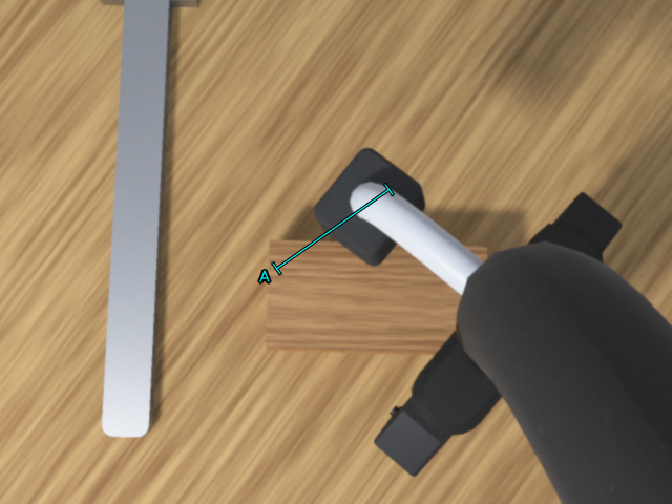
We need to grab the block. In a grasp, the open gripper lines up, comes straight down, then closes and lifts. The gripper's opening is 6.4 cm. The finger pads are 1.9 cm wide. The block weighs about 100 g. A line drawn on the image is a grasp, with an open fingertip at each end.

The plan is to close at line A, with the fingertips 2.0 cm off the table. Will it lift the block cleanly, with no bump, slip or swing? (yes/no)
no
